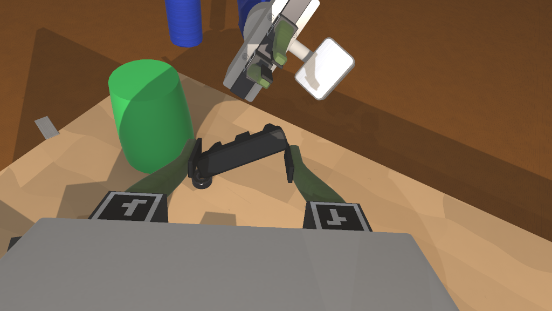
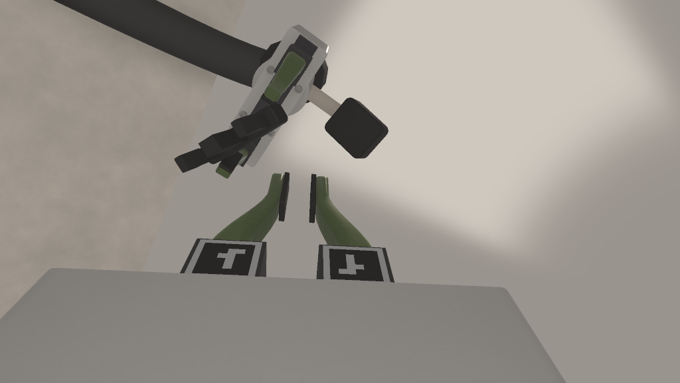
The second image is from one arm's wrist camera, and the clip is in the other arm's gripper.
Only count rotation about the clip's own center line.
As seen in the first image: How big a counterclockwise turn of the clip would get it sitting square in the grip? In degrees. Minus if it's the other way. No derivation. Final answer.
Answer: -24
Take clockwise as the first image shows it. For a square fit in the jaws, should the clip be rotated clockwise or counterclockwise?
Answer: clockwise
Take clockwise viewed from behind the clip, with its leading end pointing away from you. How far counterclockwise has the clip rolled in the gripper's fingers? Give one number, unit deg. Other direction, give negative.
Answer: 24
